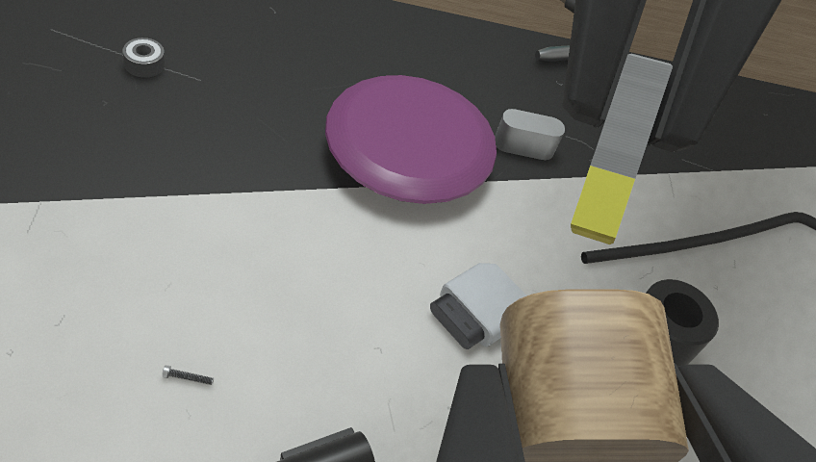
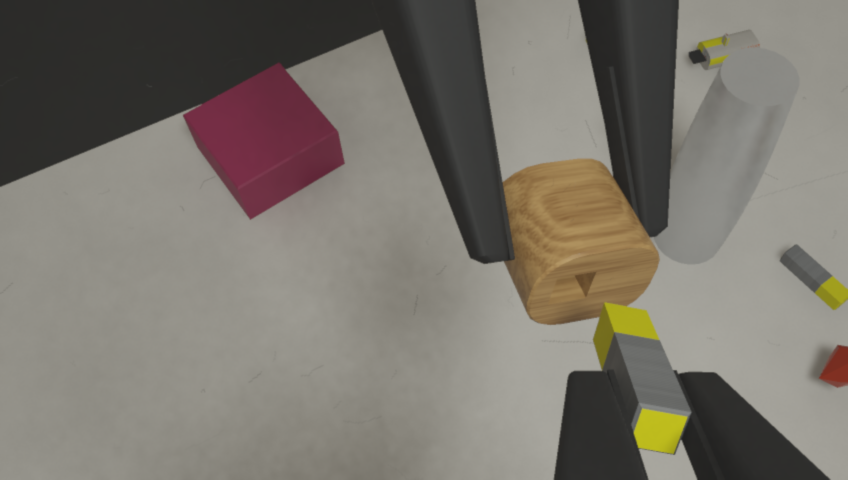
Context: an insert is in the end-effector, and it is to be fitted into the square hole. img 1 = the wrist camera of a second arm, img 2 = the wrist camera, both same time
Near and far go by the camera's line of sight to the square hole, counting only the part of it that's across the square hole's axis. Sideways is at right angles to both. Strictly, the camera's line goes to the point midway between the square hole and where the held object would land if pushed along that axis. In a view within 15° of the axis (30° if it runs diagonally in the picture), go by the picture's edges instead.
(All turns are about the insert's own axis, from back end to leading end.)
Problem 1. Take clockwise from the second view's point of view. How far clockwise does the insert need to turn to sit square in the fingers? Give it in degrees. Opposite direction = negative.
-11
